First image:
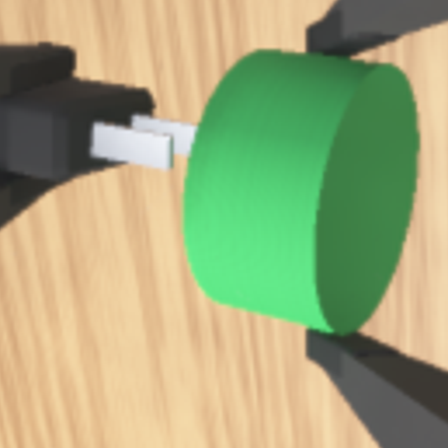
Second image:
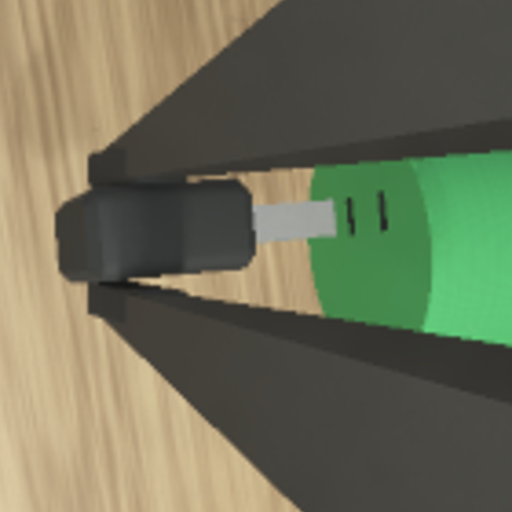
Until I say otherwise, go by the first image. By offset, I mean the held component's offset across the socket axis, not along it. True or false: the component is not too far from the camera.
True

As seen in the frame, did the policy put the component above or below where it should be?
Below

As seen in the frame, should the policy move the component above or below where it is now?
Above
